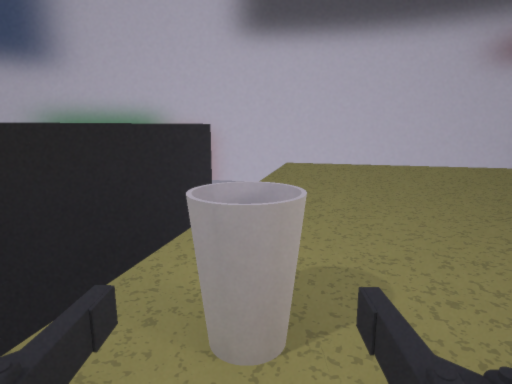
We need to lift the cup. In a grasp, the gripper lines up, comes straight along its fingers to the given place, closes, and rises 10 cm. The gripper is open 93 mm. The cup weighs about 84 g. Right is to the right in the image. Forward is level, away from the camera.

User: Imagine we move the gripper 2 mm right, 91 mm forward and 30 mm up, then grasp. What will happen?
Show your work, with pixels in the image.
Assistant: Open fingertips: [174, 187] and [320, 187]
Their height above the table: 120 mm
Way in: clear.
The fingers overlap it by 23 mm from their tips.
Width at the pads: 72 mm
Once gripped, the pads press on it about 30° from head-on.
Weight: about 84 g
Center of mass: [247, 271]
The pads can hold that.
Answer: It's held firmly, and lifts cleanly.

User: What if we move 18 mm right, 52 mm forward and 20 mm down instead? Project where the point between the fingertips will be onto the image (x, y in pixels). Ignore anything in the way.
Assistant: [275, 289]

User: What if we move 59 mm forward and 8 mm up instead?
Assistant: [242, 236]

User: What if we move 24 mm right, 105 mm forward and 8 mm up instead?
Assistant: [279, 214]

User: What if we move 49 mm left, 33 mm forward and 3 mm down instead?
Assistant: [139, 276]

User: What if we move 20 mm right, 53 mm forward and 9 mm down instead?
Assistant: [278, 270]

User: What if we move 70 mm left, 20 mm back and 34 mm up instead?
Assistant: [4, 237]
